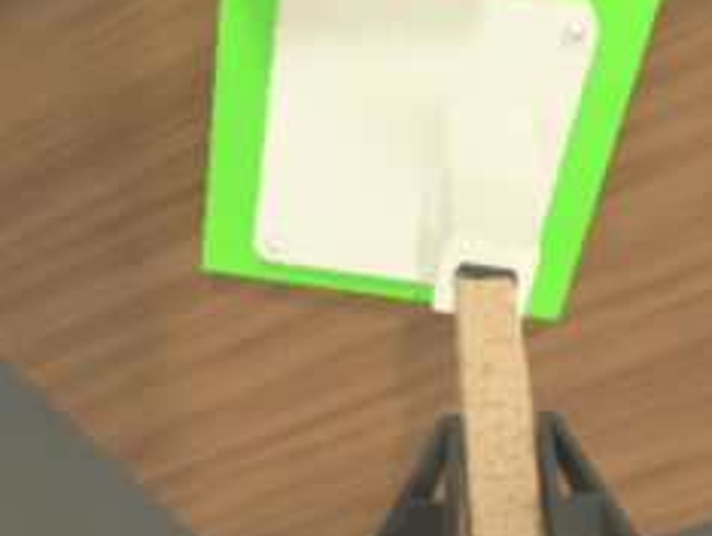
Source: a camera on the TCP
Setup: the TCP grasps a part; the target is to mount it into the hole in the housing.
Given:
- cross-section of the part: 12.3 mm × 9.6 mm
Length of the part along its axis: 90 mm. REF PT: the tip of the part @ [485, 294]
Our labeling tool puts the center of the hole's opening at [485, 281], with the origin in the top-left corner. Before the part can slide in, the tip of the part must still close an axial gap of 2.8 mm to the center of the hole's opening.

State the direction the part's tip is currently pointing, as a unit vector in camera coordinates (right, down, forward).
[-0.03, -0.40, 0.92]
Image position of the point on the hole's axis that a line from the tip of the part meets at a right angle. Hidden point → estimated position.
[485, 290]
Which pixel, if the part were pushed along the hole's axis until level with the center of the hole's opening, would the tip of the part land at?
[484, 285]
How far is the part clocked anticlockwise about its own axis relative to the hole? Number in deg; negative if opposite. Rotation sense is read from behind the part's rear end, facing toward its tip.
14
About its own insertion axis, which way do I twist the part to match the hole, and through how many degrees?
Clockwise, through 14 degrees.
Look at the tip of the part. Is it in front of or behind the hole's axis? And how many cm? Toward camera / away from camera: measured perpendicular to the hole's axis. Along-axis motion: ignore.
0.10 cm behind
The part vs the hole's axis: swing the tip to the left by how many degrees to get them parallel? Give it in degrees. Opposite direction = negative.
-2
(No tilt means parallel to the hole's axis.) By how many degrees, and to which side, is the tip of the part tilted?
2° to the left
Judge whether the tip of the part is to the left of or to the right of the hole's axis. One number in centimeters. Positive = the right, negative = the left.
-0.01
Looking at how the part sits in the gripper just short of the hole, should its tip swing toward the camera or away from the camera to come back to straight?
Its tip should swing 13° toward the camera.
